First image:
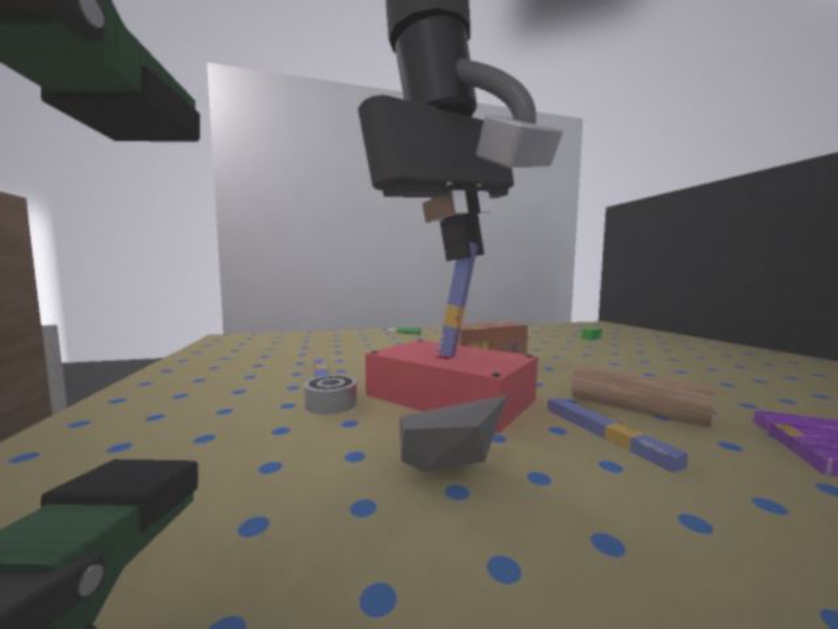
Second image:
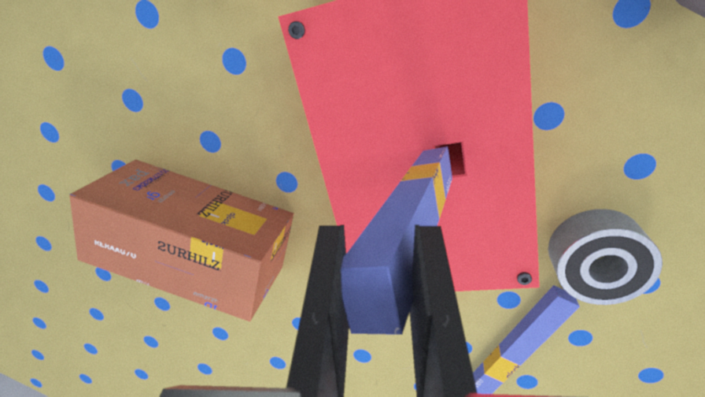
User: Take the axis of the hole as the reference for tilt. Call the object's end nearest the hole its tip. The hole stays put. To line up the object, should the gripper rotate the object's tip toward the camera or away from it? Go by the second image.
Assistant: Rotate the tip 8.3° toward the camera.
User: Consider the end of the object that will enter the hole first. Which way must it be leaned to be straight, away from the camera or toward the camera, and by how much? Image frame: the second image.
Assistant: Toward the camera, 8.3°
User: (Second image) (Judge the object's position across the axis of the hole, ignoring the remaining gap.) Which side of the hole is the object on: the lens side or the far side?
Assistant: the far side
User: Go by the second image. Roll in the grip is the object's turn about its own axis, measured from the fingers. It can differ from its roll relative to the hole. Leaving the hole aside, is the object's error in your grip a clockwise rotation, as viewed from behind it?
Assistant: No
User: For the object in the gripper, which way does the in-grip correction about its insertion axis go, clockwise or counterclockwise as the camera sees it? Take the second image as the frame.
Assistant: clockwise
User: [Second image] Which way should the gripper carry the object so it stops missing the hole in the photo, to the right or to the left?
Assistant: It should carry it to the right.
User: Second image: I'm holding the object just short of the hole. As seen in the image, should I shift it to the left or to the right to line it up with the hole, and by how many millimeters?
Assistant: To the right, 4 mm
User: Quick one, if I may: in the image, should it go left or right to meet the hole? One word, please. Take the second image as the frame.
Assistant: right
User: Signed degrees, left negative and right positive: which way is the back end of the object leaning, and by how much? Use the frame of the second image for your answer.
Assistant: -6.0°
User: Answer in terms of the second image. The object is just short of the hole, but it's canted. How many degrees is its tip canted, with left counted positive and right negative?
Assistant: -6.0°
